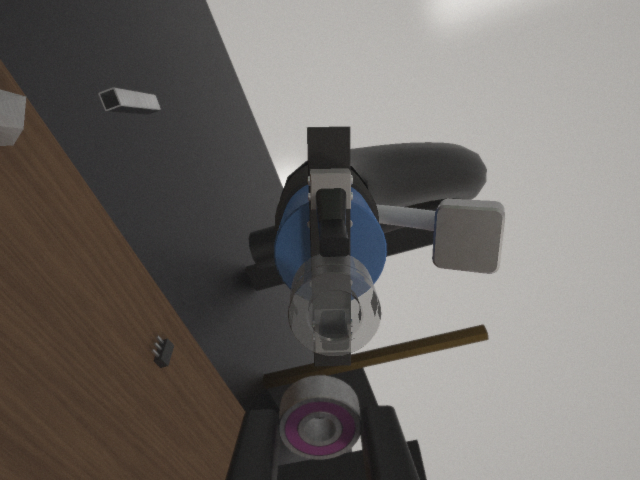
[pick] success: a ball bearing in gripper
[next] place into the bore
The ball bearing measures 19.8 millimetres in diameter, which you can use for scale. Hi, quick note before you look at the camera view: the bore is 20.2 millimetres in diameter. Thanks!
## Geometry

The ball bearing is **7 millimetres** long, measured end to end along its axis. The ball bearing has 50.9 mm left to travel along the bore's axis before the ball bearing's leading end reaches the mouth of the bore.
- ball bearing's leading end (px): (319,407)
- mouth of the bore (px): (334,315)
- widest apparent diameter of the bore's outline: 54 px
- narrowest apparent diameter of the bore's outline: 48 px
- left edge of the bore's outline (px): (308,317)
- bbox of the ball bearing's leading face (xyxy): [280, 375, 358, 436]
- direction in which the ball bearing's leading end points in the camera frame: [-0.02, -0.36, 0.93]
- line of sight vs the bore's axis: 28°
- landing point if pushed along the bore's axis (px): (318,312)
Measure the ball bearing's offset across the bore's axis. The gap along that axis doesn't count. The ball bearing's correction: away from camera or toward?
Away from the camera.
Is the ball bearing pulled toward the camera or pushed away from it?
pulled
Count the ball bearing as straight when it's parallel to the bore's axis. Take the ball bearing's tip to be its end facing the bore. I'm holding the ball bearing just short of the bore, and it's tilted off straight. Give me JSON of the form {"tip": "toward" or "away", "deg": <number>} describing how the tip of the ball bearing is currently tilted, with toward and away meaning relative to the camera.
{"tip": "toward", "deg": 4}
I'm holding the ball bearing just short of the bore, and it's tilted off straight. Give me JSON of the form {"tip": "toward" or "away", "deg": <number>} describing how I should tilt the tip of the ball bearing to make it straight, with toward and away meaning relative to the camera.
{"tip": "away", "deg": 4}
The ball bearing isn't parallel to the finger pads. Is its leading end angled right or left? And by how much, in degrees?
right, 1°
